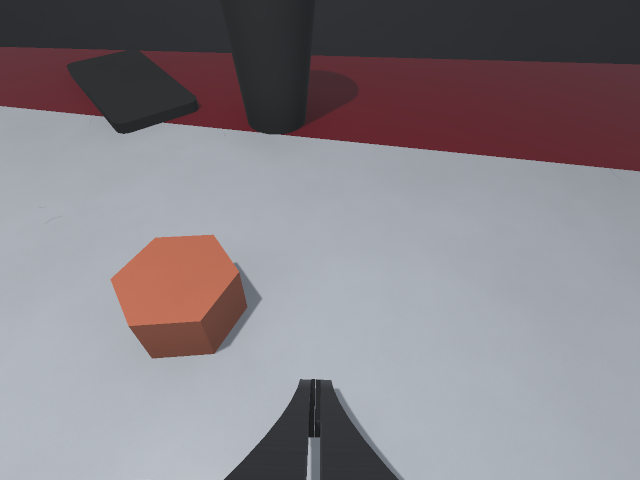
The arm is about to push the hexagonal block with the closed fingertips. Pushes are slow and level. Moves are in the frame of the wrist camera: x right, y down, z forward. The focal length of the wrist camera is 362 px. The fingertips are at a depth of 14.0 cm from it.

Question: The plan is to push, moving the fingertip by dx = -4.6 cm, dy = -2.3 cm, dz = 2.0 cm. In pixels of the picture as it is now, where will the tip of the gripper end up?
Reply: (211, 315)

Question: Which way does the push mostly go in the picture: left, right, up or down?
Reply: left

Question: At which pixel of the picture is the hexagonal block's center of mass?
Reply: (183, 294)

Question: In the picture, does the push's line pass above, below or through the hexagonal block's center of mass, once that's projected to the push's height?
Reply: Through it

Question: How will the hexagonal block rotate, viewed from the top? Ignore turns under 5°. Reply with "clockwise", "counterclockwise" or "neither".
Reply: neither
